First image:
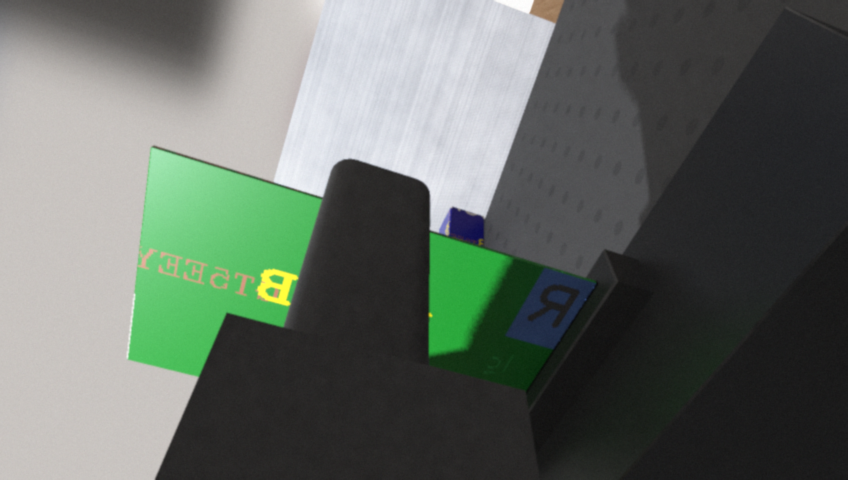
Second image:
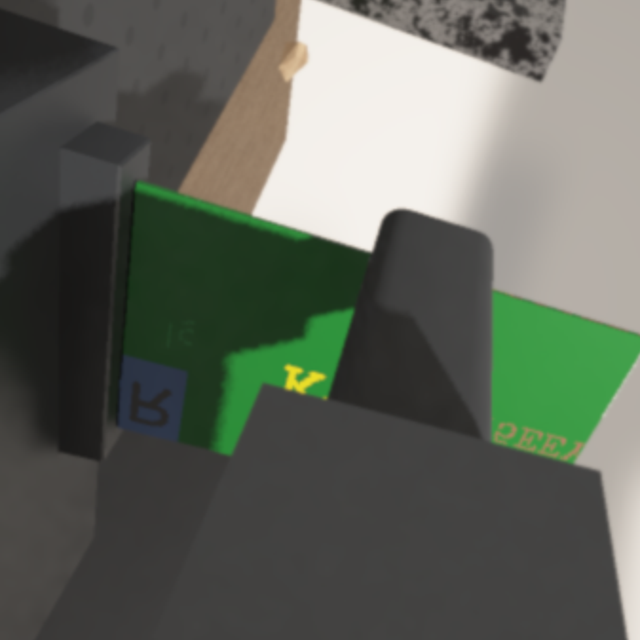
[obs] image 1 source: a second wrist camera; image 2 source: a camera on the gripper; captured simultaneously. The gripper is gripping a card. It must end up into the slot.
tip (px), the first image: [537, 373]
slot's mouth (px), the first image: [538, 373]
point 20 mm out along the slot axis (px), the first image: [453, 350]
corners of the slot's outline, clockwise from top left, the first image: [594, 282], [596, 287], [491, 447], [491, 442]
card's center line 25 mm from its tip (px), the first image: [430, 344]
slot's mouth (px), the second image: [125, 317]
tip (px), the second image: [126, 318]
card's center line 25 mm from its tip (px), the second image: [271, 357]
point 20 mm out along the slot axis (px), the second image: [242, 349]
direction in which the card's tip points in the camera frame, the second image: [-0.94, -0.29, -0.18]
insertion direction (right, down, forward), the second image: [-0.94, -0.28, -0.17]
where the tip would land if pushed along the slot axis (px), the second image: [125, 317]
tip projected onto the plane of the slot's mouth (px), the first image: [538, 373]
